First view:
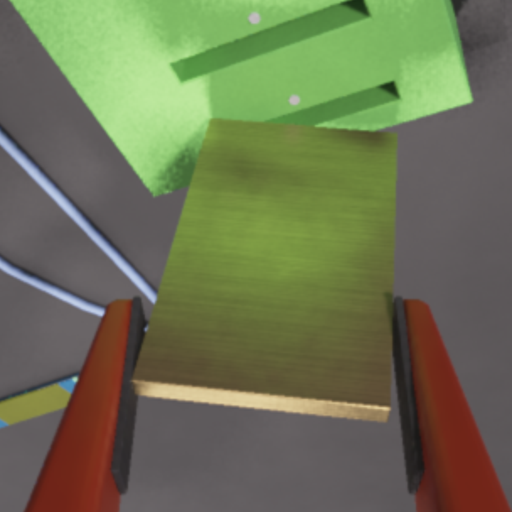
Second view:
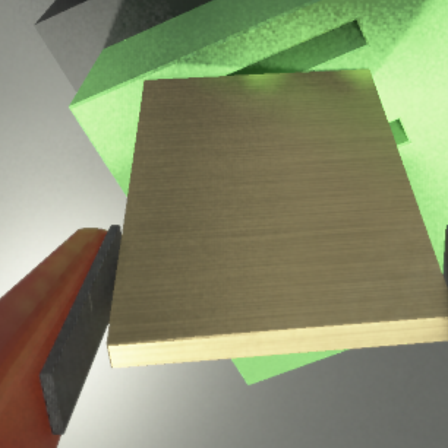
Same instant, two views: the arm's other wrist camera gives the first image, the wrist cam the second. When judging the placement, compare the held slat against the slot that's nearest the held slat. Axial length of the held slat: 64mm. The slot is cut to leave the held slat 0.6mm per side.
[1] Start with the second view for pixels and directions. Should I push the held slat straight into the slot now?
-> No. Swing the held slat's rear end 5.9° left and 2.7° toward the camera, pivoting on its tip. Roll it 23.2° counterclockwise, as seen from its rear end. Then guide it straight in.
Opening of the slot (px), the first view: (304,120)
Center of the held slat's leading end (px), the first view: (302,131)
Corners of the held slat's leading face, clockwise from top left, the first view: (210,117), (397,132), (395,146), (211,131)
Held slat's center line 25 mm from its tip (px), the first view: (288,217)
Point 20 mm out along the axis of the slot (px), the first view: (304,190)
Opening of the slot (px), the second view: (257,77)
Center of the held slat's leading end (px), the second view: (258,83)
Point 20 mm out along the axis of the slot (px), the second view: (250,126)
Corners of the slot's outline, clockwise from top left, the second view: (151,107), (356,20), (367,45), (164,130)
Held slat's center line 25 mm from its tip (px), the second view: (266,159)
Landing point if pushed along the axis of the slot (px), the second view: (259,76)
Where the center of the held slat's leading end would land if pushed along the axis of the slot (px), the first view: (302,120)
